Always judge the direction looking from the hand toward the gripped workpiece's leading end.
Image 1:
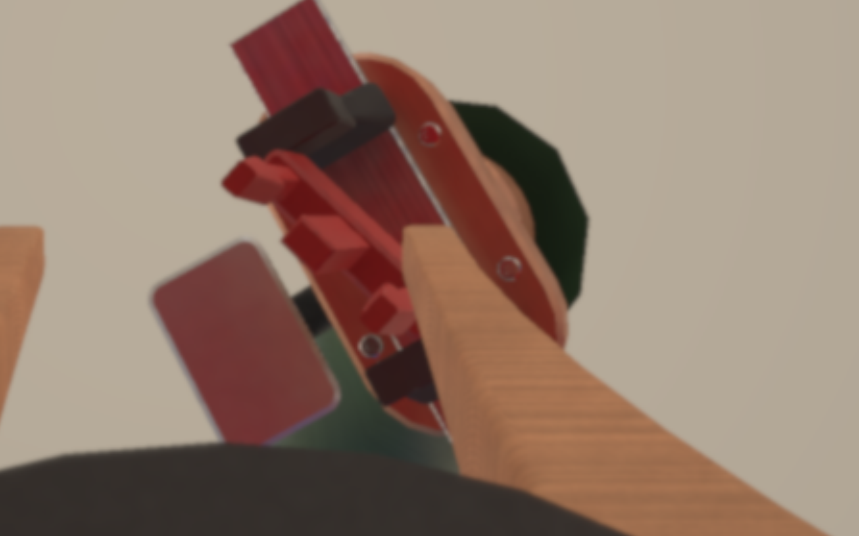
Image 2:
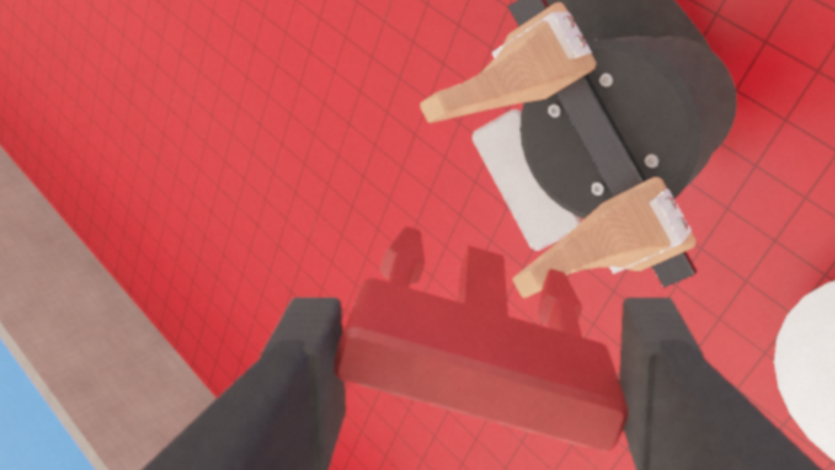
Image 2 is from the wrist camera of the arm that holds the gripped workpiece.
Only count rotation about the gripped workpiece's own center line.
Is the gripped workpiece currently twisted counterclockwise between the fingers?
no
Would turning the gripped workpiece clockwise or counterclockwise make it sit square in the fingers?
counterclockwise
